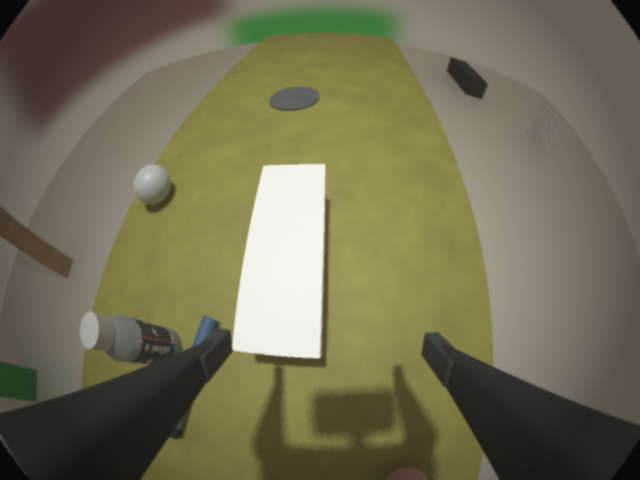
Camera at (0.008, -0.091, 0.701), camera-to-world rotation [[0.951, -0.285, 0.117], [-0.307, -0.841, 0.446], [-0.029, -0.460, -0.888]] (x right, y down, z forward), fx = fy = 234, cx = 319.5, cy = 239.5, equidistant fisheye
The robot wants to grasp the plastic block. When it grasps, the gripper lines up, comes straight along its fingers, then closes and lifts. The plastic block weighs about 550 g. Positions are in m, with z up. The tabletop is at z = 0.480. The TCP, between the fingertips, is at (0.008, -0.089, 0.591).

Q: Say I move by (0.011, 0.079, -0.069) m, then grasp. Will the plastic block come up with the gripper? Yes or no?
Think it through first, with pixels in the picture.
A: Open fingertips: (257, 251) and (364, 253)
Their height above the table: 0.042 m
Way in: a finger hits the plastic block at (243, 260).
Answer: No
